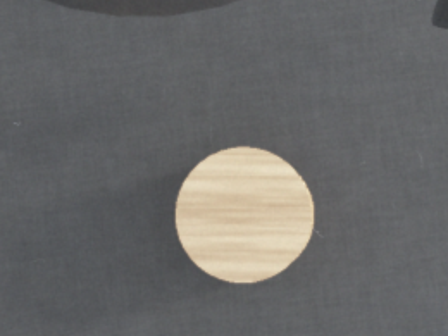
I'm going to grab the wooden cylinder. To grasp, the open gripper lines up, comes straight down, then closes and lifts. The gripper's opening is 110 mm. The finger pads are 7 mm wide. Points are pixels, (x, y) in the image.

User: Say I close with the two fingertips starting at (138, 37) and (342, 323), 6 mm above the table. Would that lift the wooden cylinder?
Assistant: Yes
